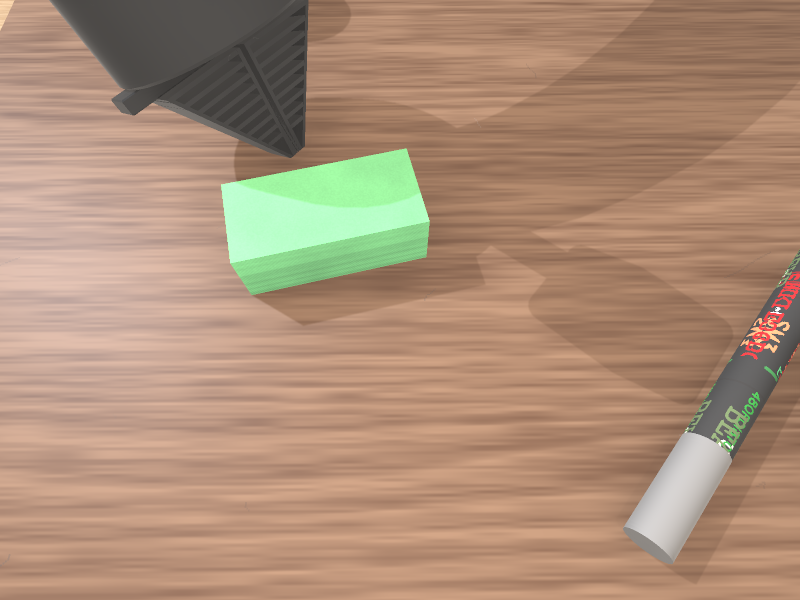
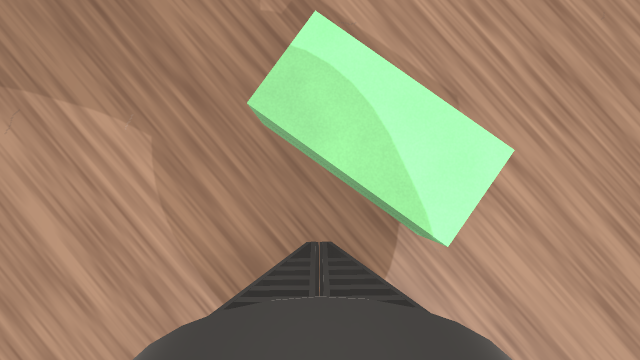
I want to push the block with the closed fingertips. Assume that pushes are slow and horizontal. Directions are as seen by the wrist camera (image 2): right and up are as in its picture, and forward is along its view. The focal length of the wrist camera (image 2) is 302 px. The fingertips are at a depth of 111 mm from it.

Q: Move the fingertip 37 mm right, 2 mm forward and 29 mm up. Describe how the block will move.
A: It slides, and turns counterclockwise by about 30° (seen from above).
